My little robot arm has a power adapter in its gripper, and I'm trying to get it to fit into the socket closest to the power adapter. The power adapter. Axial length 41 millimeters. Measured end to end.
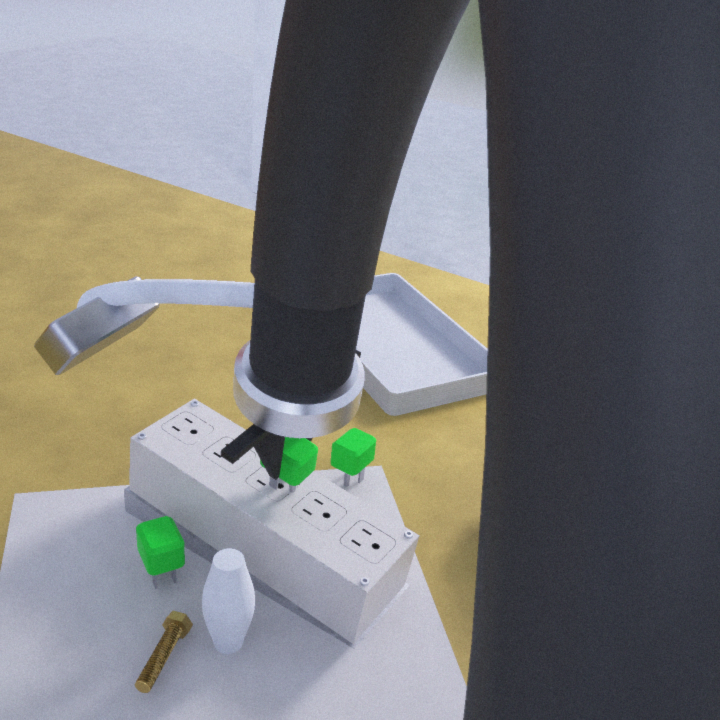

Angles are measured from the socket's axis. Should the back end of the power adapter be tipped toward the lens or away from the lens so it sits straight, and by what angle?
Away from the lens, 6°
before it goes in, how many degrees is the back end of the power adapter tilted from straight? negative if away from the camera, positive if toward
+6°
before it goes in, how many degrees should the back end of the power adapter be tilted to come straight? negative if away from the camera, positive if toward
-6°
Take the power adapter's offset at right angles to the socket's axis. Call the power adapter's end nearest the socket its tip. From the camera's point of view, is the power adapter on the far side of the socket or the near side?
The near side
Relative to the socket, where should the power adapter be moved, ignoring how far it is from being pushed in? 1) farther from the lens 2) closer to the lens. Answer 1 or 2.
1
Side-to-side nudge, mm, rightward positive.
-8.4 mm
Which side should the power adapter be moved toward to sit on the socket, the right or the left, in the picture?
left
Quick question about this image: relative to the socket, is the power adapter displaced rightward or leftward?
It's displaced rightward.
